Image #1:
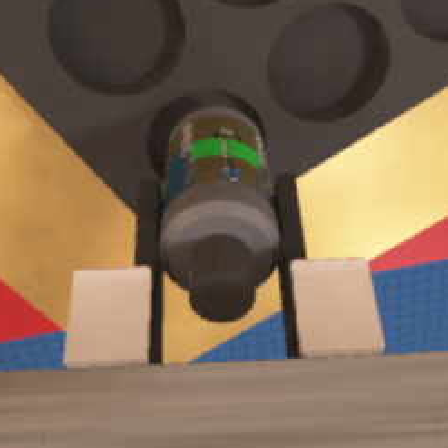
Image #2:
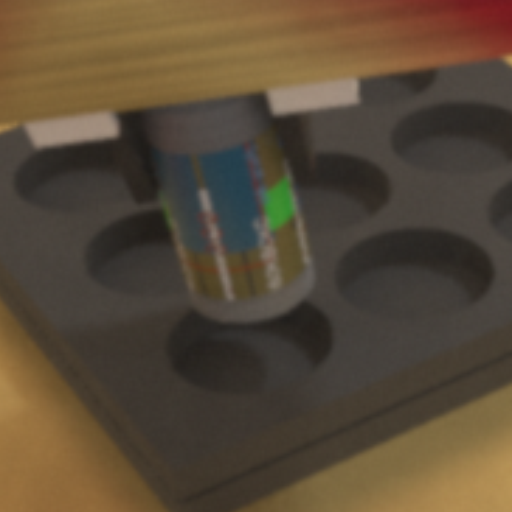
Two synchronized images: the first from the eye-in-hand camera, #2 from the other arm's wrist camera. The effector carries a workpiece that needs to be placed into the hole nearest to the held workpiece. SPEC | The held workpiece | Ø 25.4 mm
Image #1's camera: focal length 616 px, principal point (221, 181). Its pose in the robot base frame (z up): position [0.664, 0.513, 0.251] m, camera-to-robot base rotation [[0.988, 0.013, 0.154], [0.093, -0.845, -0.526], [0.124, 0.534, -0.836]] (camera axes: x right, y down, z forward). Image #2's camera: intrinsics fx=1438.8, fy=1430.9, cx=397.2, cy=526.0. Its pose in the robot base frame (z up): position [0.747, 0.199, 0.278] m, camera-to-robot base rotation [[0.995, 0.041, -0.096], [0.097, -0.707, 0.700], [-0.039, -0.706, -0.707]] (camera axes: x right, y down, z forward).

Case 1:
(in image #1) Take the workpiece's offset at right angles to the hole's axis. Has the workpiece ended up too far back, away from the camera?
No

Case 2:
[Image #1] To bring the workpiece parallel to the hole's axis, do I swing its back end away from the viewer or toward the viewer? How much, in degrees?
away, 2°

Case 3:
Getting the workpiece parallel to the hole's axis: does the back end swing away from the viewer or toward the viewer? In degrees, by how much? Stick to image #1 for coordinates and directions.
away, 2°

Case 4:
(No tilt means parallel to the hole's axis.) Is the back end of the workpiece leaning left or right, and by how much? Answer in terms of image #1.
Left, 5°
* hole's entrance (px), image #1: (206, 145)
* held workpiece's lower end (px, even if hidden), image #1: (215, 146)
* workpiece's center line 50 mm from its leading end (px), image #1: (220, 263)
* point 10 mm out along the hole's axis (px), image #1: (210, 162)
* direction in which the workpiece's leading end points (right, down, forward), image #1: [-0.03, -0.52, 0.86]
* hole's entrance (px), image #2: (249, 340)
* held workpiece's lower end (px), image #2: (254, 293)
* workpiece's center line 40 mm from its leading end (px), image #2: (210, 112)
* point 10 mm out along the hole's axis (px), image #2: (244, 300)
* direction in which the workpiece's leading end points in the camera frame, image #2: [0.13, 0.72, 0.68]
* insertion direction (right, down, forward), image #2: [0.04, 0.71, 0.71]
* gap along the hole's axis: 8.8 mm
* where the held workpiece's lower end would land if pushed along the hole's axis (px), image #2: (259, 327)
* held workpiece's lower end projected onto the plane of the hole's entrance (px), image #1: (212, 131)
